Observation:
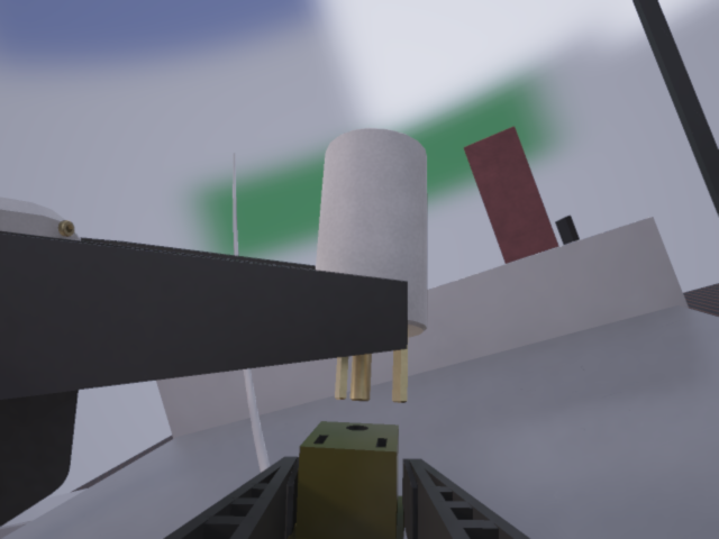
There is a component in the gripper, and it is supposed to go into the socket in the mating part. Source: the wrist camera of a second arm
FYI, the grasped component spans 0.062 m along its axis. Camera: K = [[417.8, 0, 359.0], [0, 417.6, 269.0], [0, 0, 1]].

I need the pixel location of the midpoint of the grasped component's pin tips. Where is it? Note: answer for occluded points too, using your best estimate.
(365,401)
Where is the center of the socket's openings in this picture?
(354,434)
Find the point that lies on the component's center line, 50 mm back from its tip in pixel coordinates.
(373,197)
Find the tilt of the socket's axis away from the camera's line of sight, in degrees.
75.6 degrees
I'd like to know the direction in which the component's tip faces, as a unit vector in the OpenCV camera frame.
[-0.05, 0.95, -0.31]
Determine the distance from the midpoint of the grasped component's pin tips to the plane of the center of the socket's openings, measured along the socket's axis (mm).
7.3 mm
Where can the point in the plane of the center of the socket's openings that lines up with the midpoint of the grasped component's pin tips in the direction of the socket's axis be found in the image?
(364,435)
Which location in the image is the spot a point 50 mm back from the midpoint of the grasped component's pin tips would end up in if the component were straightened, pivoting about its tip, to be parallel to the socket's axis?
(369,182)
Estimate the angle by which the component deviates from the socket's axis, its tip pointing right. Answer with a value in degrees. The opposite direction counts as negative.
-1.5
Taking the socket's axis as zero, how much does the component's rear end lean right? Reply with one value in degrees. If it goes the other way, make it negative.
+1.5
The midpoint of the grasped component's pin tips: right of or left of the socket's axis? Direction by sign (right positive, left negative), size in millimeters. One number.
+2.2
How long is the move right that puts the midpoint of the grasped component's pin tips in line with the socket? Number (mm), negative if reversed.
-2.2
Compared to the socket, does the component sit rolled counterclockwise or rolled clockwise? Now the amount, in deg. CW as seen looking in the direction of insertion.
Counterclockwise, 17.1 degrees
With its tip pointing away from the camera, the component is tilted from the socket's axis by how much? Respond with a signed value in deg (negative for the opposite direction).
-10.7
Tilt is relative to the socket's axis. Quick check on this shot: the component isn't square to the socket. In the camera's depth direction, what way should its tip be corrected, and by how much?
Away from the camera, 10.7°
